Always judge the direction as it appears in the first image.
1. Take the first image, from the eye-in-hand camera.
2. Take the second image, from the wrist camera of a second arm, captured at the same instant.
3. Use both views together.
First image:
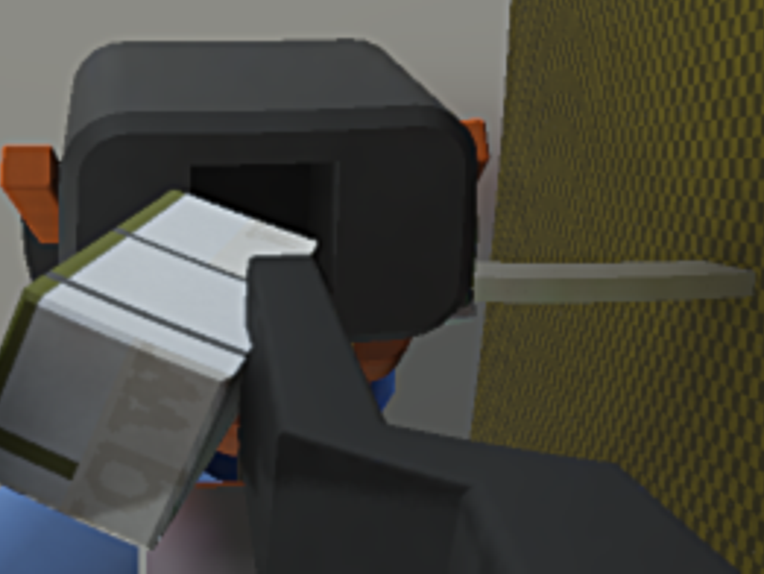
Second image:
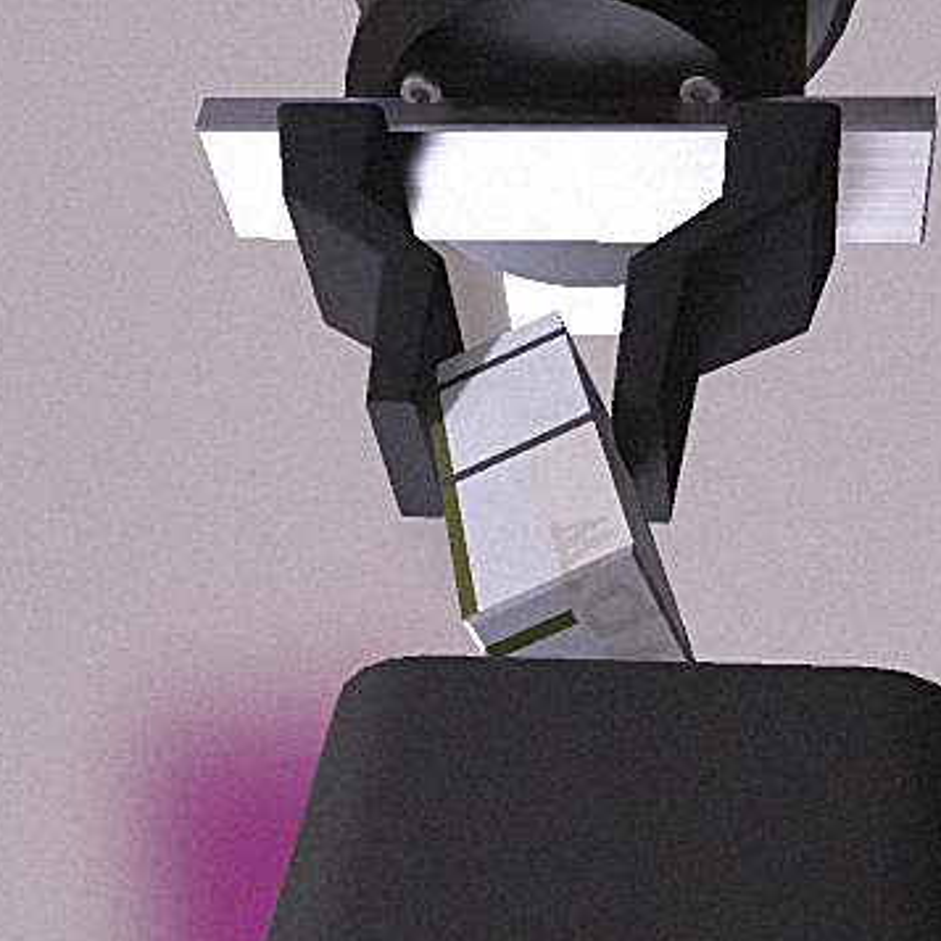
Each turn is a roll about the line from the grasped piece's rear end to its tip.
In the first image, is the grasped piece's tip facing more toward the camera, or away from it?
away
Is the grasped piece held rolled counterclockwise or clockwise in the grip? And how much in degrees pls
clockwise, 20°
